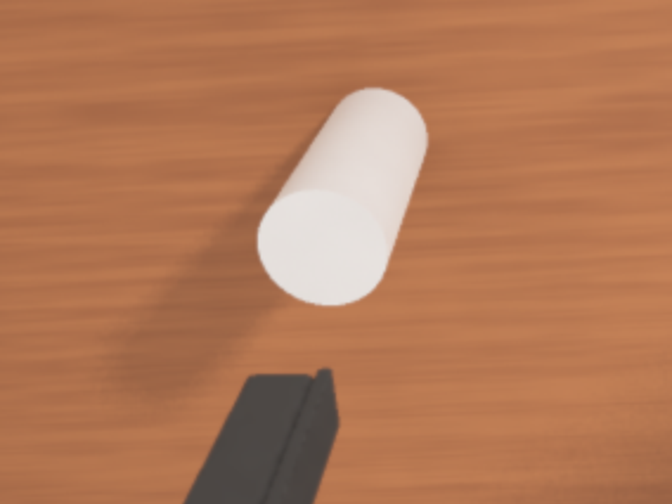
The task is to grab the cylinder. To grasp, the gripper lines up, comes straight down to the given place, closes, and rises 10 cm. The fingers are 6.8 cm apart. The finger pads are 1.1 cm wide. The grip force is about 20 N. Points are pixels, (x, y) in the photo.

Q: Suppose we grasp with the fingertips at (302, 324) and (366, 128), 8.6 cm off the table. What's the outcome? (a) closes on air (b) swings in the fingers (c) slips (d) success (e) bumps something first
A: d
